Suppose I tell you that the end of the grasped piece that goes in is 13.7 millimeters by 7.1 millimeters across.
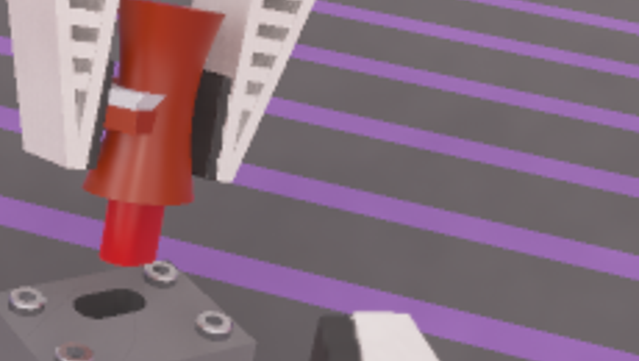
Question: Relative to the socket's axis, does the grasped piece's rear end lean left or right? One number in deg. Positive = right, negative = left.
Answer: 1

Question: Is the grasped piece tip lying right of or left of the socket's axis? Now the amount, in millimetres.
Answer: 1.9 mm right

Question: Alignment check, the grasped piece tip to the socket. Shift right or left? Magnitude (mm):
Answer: 1.9 mm left

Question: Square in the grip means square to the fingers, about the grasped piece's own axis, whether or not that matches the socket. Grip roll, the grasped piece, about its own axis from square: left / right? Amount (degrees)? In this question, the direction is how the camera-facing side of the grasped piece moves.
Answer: 26 degrees right

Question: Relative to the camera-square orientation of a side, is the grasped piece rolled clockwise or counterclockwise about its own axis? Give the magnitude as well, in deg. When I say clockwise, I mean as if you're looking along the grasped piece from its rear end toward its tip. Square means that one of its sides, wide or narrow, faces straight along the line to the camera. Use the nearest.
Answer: 27 degrees clockwise

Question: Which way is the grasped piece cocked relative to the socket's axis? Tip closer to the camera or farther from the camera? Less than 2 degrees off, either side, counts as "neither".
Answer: Closer

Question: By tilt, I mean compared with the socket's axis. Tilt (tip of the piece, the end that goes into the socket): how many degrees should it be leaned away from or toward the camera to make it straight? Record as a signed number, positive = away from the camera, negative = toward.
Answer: 19°

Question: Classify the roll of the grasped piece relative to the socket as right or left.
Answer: Right
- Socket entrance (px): (109, 303)
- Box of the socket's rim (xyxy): [73, 288, 146, 318]
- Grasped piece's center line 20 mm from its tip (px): (146, 148)
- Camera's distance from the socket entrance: 26.3 cm
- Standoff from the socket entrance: 9.6 mm
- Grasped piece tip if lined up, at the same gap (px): (116, 256)
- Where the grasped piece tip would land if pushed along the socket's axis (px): (120, 306)
